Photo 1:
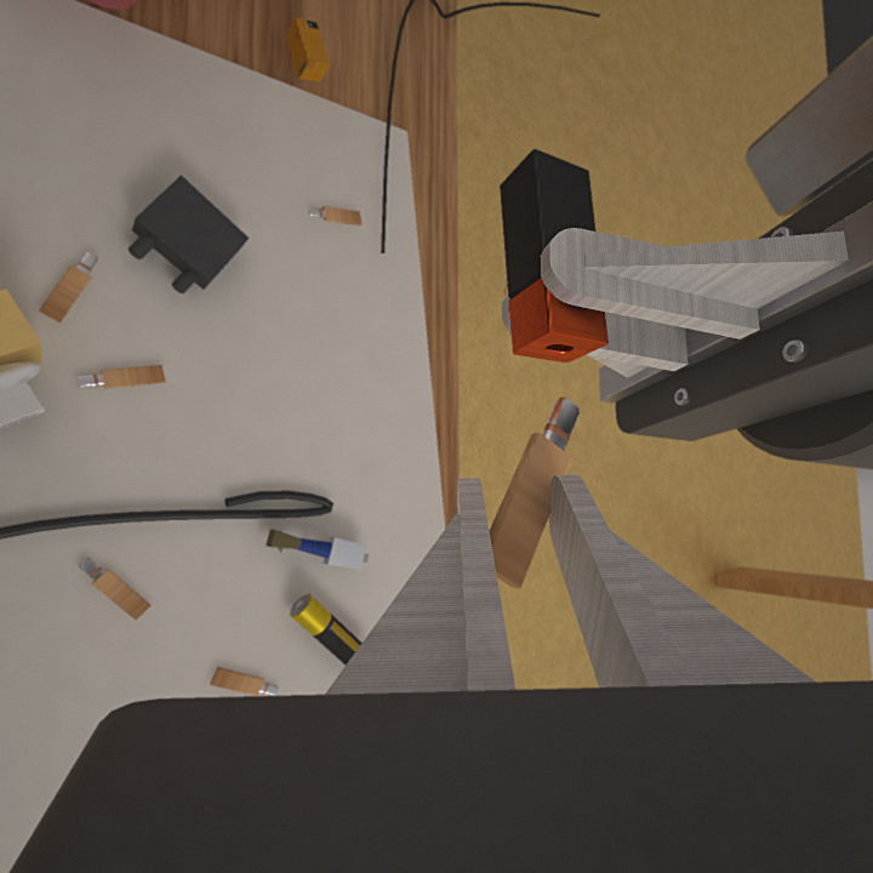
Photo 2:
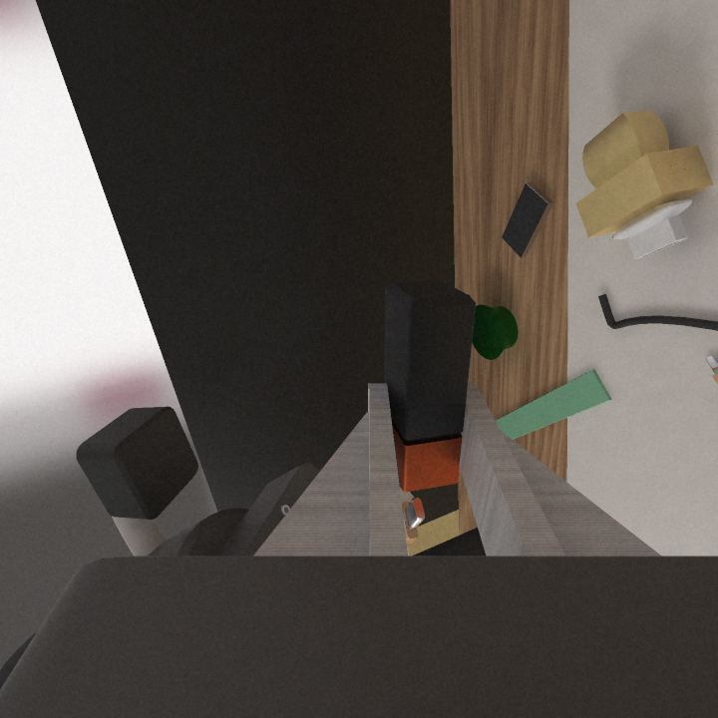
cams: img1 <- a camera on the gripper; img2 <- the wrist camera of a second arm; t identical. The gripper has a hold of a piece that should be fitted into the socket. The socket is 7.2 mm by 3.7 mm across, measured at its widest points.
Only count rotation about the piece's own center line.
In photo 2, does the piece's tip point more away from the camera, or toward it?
Toward
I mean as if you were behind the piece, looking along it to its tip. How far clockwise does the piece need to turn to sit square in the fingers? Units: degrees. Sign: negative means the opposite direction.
-31
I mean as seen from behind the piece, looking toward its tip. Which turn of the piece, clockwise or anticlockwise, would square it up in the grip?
Anticlockwise
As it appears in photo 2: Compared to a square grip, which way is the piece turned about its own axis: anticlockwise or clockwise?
Anticlockwise
